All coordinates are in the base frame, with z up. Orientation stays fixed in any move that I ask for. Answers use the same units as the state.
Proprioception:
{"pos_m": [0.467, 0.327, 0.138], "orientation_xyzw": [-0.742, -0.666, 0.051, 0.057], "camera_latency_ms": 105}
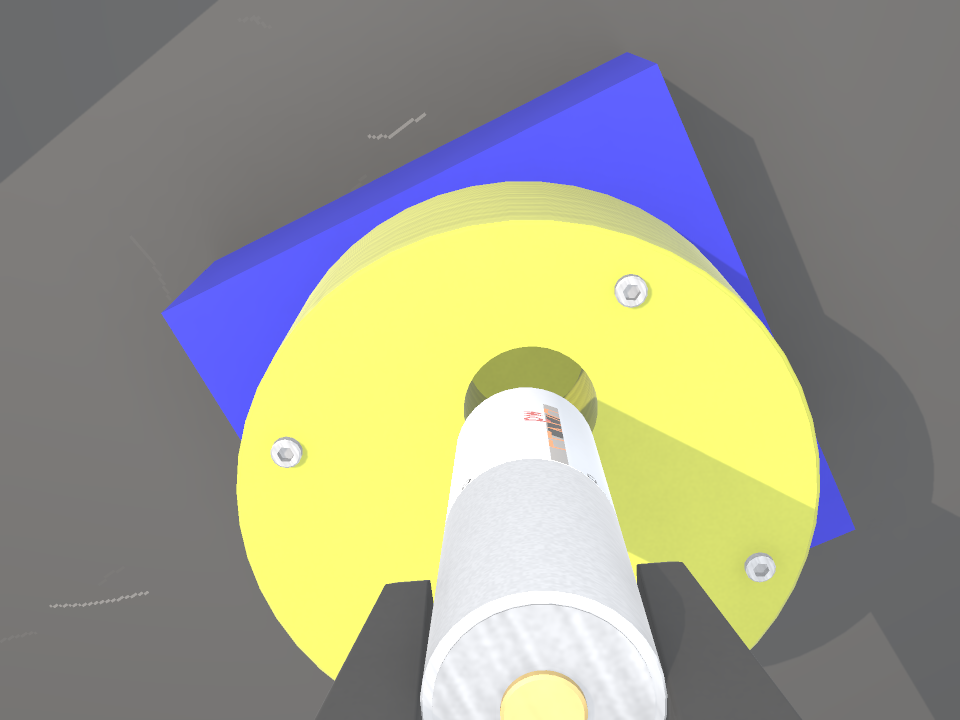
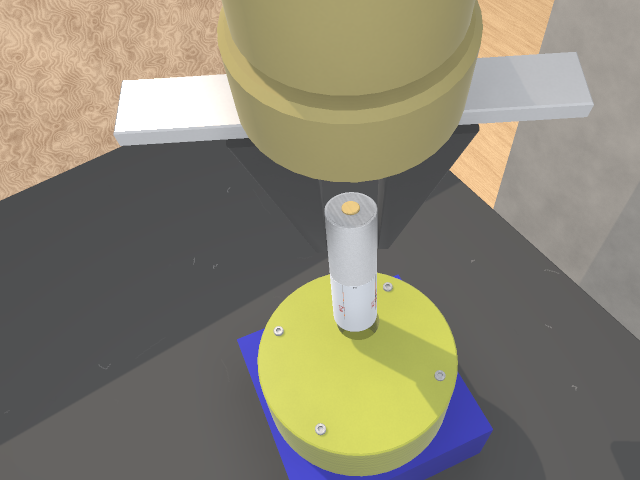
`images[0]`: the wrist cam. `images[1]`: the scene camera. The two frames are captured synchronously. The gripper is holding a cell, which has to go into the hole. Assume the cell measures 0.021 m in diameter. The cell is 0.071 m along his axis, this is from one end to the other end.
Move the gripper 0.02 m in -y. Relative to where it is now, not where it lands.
[0.000, -0.020, 0.000]
